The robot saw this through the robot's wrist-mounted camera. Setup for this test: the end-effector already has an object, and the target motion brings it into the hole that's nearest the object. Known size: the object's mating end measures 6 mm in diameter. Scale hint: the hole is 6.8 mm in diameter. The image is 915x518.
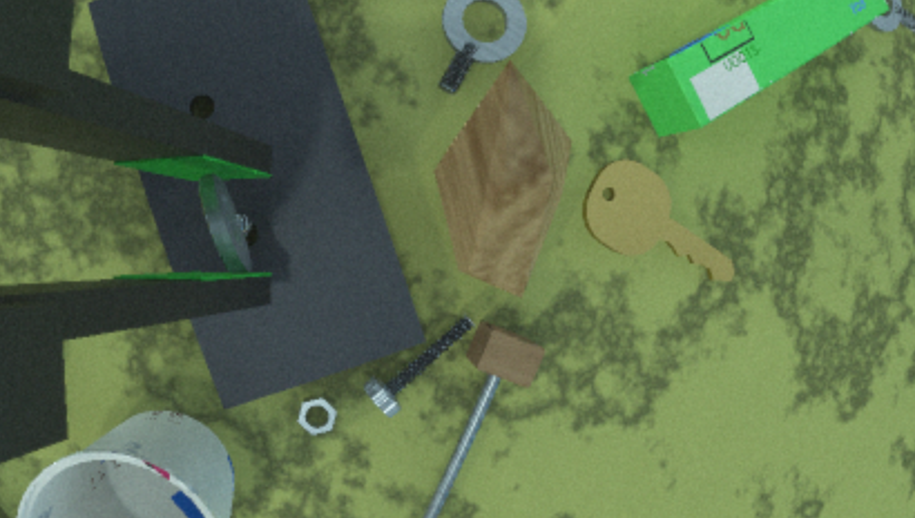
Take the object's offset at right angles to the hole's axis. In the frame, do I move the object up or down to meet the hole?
down
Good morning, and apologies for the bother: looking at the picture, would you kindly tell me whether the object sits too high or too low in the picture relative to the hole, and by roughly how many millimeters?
Too high, by 2 mm
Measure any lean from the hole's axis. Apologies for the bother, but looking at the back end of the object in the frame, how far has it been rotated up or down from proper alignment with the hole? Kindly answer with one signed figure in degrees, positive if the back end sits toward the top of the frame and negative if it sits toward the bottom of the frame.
+2.5°
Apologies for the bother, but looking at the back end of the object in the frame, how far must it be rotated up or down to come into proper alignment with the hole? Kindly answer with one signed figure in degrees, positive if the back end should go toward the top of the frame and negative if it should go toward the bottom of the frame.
-2.5°
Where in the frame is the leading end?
(240, 226)
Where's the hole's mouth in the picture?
(245, 234)
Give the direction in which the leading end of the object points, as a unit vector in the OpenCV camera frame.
[-0.01, -0.02, 1.00]
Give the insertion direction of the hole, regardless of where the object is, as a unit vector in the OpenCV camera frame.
[-0.03, -0.06, 1.00]
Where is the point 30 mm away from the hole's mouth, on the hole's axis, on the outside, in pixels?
(228, 239)
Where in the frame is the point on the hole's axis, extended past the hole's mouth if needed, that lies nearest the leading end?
(244, 234)
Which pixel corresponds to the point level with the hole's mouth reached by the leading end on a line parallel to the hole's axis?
(241, 225)
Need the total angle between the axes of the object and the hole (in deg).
2.6
